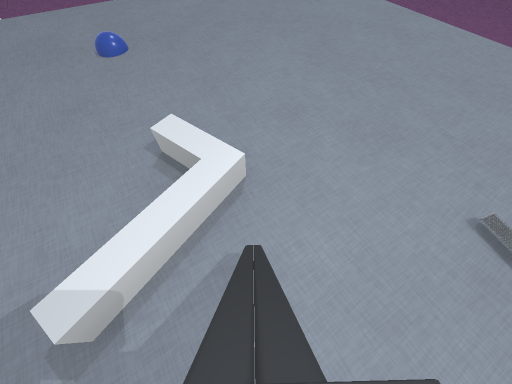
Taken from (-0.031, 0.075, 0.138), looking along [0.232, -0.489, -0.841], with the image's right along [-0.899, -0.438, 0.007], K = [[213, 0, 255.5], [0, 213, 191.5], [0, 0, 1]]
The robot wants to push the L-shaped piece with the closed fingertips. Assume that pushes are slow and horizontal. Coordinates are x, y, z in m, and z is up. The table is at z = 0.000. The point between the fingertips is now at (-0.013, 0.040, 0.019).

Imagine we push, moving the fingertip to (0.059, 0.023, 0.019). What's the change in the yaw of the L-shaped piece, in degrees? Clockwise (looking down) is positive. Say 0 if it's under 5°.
-15

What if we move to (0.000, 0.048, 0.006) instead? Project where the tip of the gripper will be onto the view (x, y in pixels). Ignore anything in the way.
(229, 255)

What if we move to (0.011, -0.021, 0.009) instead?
(261, 168)
